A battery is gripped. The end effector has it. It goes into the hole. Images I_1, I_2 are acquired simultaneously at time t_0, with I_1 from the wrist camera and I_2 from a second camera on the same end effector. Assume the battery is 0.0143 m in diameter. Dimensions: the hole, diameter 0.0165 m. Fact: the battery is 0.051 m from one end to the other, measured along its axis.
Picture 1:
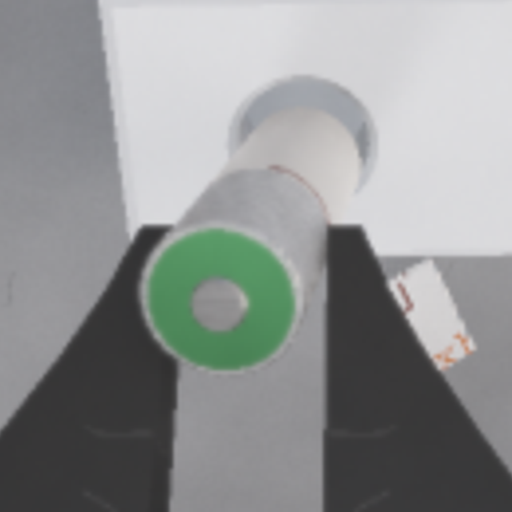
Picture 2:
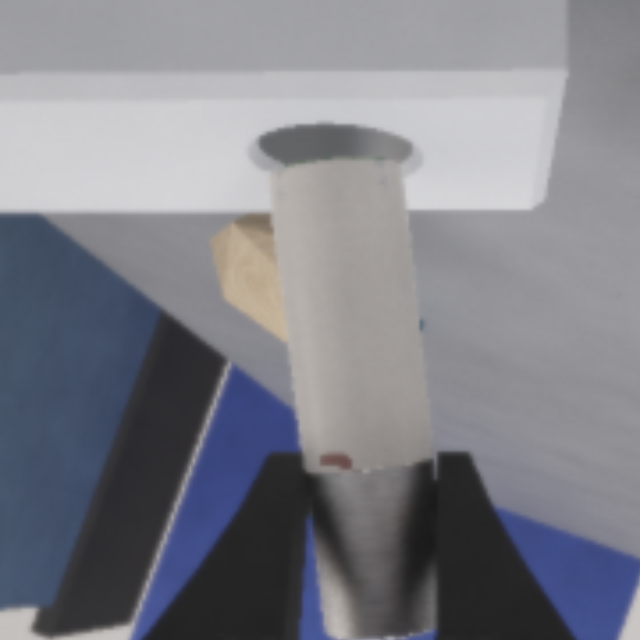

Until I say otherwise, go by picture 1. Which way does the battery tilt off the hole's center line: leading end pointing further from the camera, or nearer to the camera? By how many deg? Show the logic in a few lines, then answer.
Leading end at (302, 163)
50 mm back along its center line: (220, 301)
If it were straight, that would be at (282, 406)
The difference has a component of 90.6 px nearer to the camera
At about 9.44 px/mm, that's 90.6 / 9.44 = 9.6 mm
Its back end leans asin(9.6 / 50) = 11° that way, so its leading end points further from the camera
=> Further, 11 degrees
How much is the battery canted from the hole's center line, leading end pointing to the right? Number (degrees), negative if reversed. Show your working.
Leading end at (302, 163)
50 mm back along its center line: (220, 301)
If it were straight, that would be at (282, 406)
The difference has a component of 69.5 px to the left
At about 11.47 px/mm, that's 69.5 / 11.47 = 6.1 mm
Its back end leans asin(6.1 / 50) = 7° that way, so its leading end points to the right
=> 7
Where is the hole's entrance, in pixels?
(303, 146)
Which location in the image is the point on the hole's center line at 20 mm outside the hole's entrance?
(296, 223)
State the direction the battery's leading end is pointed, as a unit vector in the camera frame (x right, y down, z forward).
[0.10, -0.35, 0.93]
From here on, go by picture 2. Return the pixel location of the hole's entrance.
(336, 157)
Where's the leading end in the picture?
(334, 167)
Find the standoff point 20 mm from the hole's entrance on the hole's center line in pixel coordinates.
(335, 344)
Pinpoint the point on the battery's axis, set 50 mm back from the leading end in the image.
(388, 625)
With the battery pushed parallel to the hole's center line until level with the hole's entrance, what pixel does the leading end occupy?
(334, 152)
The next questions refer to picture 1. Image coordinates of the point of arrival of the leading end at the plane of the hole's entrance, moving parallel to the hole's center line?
(303, 158)
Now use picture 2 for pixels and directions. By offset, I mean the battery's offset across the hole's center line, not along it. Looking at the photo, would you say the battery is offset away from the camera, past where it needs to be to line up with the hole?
No
